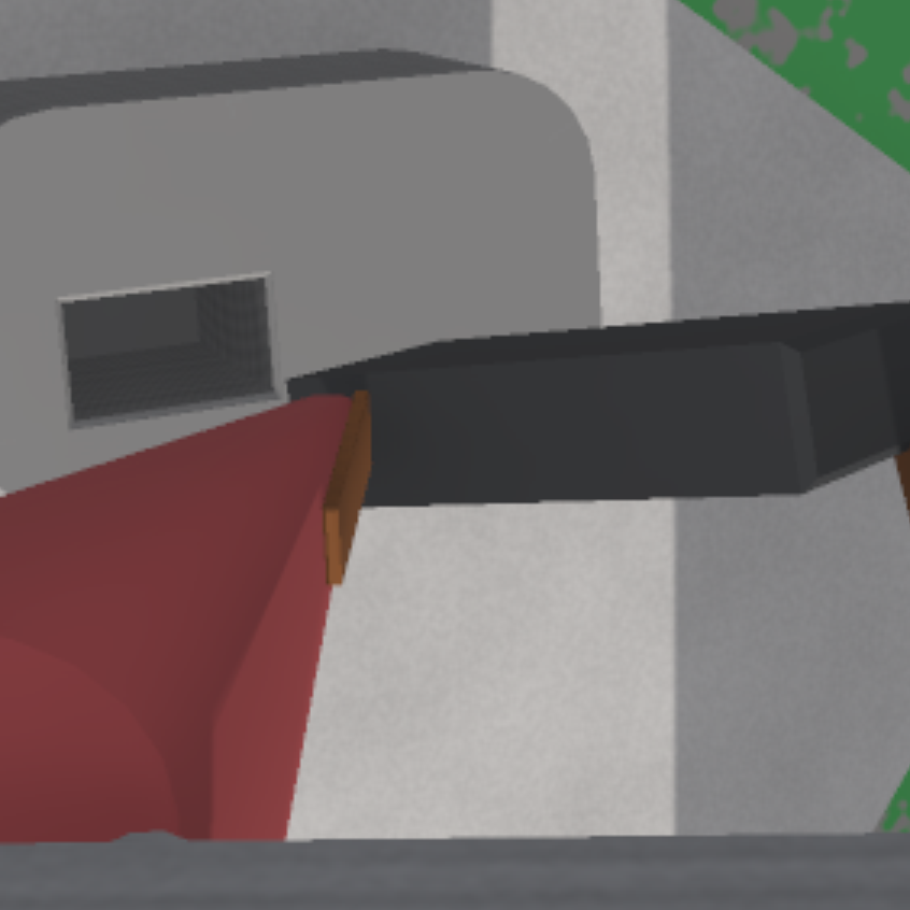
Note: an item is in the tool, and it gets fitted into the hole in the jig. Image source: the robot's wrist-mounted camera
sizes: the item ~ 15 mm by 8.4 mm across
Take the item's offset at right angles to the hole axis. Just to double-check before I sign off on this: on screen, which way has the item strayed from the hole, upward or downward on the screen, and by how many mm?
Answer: Upward, 1 mm
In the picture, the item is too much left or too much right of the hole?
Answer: Too much right
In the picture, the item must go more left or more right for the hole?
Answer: More left
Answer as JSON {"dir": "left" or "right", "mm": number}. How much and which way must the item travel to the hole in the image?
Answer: {"dir": "left", "mm": 4}
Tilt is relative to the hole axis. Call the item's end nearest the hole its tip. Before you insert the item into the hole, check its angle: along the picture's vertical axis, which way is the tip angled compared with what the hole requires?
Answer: Down
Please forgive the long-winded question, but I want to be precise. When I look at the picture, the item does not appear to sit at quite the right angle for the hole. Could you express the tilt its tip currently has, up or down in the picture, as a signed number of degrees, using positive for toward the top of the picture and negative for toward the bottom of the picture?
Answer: -10.4°
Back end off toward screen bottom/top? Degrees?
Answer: Toward screen top, 10.4°
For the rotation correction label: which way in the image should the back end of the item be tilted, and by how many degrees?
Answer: Left, 28.2°
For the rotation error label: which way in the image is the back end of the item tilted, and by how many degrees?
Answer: Right, 28.2°
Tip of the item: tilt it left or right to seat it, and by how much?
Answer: Right by 28.2°
